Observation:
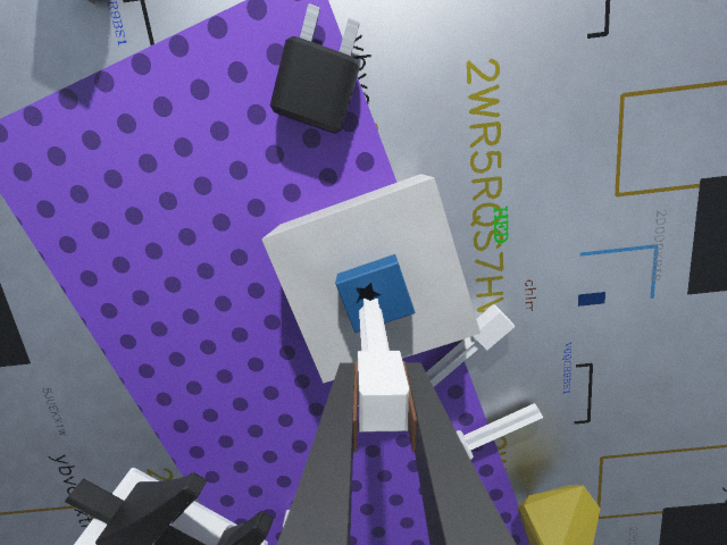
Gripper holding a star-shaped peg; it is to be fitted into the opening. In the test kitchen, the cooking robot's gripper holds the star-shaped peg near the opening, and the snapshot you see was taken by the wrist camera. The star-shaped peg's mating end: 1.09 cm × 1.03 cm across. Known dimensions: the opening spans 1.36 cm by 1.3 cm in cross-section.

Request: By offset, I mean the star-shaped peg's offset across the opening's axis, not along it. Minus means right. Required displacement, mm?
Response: 1 mm
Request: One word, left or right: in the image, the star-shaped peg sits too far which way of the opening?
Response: right
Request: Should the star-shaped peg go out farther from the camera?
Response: No
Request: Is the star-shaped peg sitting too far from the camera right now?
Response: Yes
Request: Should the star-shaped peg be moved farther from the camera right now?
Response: No
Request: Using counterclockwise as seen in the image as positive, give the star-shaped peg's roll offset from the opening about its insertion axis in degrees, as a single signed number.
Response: -19
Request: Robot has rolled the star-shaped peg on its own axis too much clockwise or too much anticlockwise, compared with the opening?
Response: clockwise
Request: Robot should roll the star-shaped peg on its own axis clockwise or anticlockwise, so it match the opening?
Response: anticlockwise
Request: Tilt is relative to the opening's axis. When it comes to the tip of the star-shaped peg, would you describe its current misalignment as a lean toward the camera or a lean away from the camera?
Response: Toward
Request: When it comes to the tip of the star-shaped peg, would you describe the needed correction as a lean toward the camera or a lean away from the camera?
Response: Away
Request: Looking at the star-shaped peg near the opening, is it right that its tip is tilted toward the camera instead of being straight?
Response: Yes
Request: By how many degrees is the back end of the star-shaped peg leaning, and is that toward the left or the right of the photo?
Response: 2°, toward the right.
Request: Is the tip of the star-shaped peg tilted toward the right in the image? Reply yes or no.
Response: no
